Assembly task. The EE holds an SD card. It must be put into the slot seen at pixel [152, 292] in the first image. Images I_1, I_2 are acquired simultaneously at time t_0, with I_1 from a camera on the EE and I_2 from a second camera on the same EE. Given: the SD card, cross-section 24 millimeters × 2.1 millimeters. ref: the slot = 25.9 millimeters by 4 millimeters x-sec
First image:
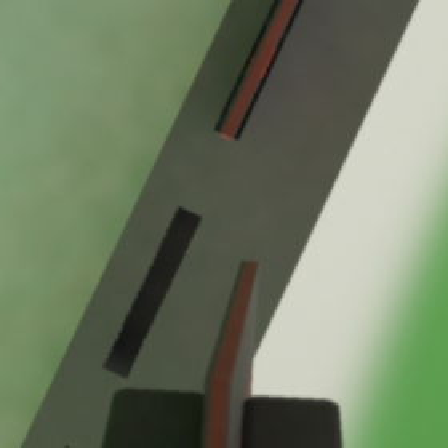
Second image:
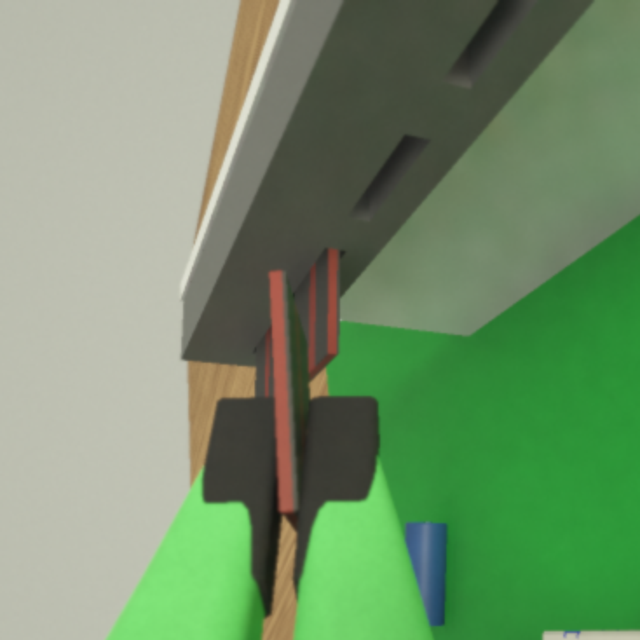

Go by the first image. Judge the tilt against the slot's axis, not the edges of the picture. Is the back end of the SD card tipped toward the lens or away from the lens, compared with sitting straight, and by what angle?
Away from the lens, 5°

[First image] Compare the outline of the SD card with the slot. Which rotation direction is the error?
Counterclockwise

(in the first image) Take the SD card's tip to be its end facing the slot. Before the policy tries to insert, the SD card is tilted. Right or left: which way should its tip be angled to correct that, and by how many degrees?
Left, 4 degrees

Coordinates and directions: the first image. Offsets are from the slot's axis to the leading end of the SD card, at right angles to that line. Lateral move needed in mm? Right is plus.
-13.9 mm

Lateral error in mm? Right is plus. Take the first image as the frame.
13.9 mm
